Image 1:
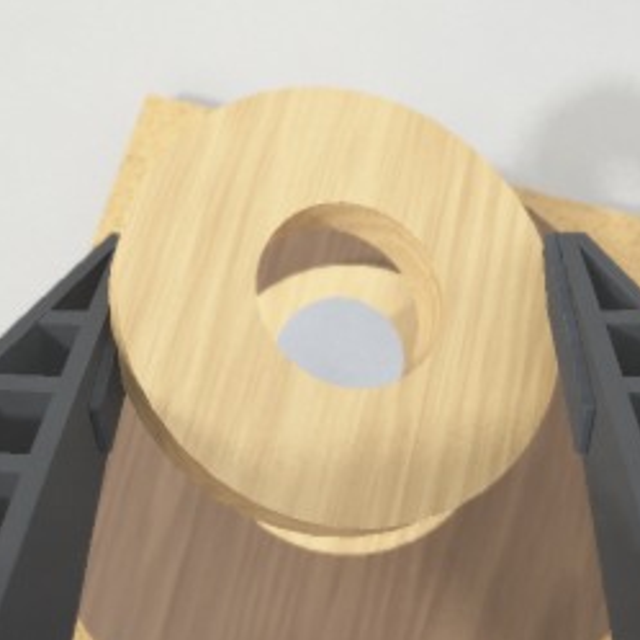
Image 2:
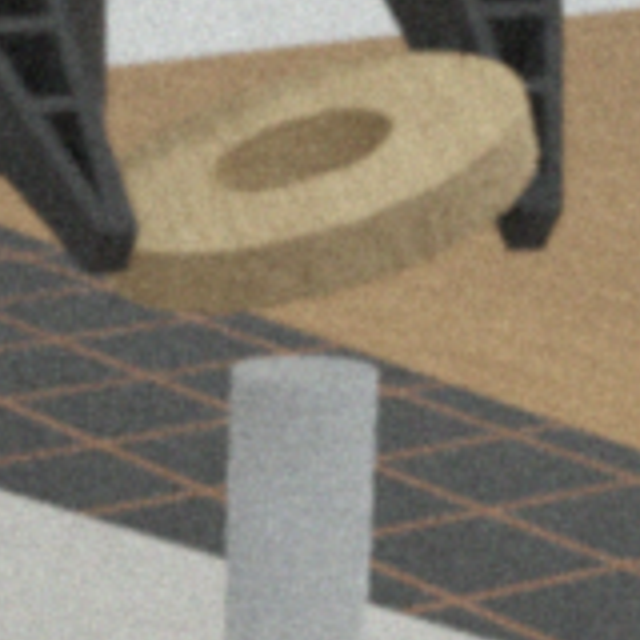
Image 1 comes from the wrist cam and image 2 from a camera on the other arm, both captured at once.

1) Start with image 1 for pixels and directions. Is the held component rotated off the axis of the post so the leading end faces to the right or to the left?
left
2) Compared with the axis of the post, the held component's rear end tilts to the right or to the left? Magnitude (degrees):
right, 19.8 degrees
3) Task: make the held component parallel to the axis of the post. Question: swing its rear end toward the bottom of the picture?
yes
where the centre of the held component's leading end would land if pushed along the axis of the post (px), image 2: (310, 372)
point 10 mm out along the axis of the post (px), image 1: (334, 345)
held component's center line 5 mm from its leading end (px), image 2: (306, 167)
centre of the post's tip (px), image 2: (304, 369)
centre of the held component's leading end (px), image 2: (317, 210)
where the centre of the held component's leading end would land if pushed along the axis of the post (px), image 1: (337, 345)
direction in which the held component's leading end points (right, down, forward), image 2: [0.31, 0.80, 0.51]
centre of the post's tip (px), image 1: (338, 360)
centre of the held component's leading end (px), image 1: (331, 314)
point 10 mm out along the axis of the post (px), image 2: (307, 277)
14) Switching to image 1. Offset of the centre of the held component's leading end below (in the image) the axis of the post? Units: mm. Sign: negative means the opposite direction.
-2
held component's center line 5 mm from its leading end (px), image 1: (346, 299)
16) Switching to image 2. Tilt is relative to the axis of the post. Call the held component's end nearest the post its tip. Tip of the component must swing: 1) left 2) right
1
